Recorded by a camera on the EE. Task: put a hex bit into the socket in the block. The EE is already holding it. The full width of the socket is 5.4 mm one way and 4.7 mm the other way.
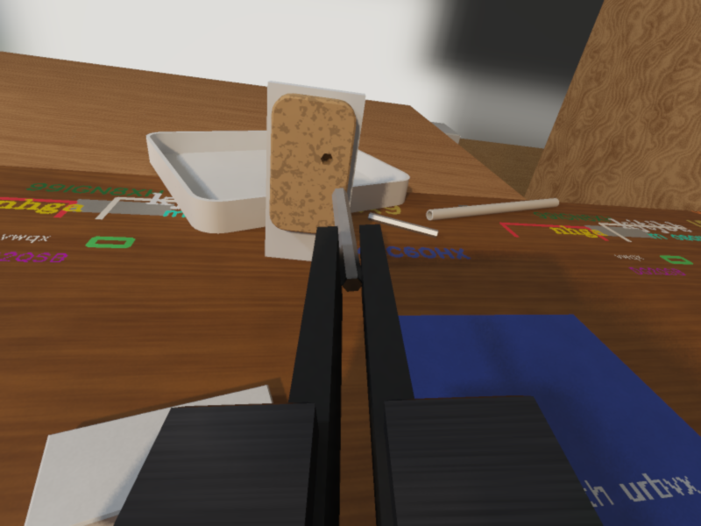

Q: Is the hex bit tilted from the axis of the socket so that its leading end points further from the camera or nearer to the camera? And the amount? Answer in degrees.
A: Nearer, 5 degrees
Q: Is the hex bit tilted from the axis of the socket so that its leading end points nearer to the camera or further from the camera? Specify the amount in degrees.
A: Nearer, 5 degrees
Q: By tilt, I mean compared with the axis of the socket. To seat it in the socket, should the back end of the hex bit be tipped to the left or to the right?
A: left
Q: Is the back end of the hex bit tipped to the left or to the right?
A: right
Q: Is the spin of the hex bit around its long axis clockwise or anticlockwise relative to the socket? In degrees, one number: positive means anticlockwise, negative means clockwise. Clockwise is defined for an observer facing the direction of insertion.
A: +10
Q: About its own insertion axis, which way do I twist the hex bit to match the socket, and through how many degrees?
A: Clockwise, through 10 degrees.
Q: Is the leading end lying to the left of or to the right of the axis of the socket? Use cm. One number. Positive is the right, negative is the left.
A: +0.51
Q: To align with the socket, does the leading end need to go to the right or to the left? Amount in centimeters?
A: Left, 0.51 cm
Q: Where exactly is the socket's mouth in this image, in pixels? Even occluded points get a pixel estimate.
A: (326, 159)
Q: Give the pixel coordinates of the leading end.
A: (339, 194)
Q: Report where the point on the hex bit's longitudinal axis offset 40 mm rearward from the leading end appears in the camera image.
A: (350, 271)
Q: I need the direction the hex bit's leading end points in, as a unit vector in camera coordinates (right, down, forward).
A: [-0.08, -0.61, 0.79]
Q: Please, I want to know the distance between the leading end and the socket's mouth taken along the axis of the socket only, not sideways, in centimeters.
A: 3.98 cm
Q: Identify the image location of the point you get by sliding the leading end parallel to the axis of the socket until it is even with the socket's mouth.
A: (339, 158)
